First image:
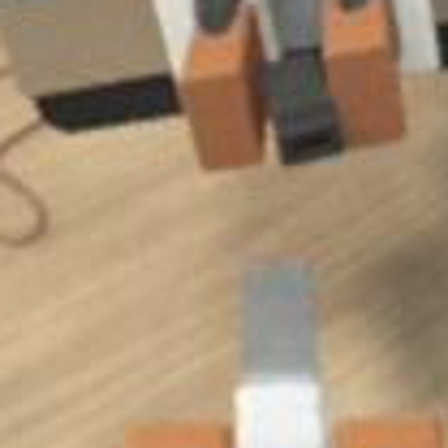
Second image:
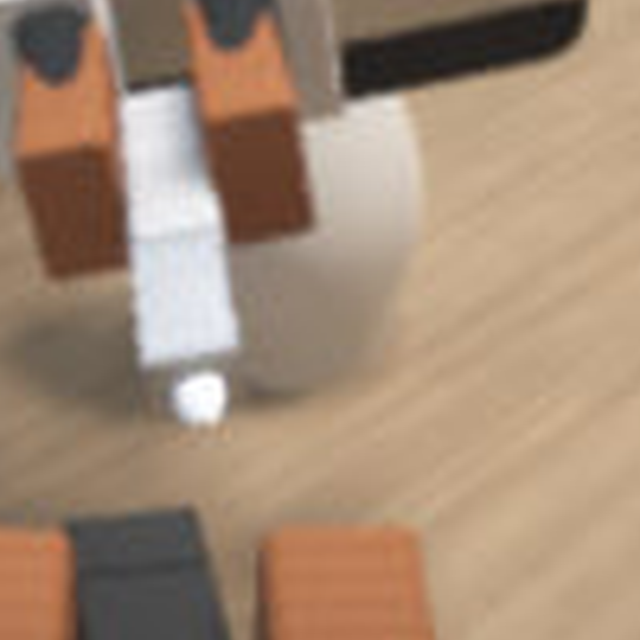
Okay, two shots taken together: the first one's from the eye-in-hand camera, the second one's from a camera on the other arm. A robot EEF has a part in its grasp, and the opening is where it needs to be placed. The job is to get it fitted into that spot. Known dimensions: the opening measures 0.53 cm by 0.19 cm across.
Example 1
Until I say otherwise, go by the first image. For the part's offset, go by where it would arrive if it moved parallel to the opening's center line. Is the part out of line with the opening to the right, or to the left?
left
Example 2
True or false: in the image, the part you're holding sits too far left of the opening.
True
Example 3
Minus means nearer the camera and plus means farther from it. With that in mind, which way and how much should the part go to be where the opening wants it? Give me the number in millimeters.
-5.5 mm
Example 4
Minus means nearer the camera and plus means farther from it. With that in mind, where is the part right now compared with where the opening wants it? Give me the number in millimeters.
+5.5 mm
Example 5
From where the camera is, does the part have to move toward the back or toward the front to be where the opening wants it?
front
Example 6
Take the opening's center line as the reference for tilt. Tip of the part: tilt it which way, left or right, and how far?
5° to the left
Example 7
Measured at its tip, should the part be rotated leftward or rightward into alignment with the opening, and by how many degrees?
Leftward, 5°
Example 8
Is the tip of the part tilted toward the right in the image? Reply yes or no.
yes
